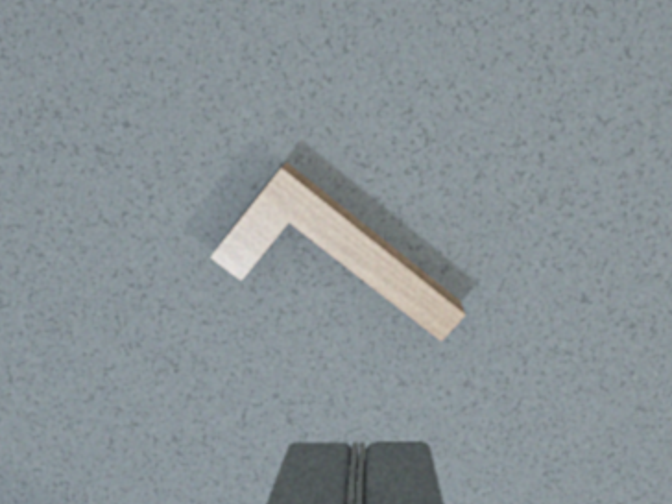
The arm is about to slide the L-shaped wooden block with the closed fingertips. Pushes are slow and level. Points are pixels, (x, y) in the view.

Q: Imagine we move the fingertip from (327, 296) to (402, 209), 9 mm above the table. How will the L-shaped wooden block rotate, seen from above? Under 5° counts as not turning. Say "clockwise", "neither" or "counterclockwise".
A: counterclockwise
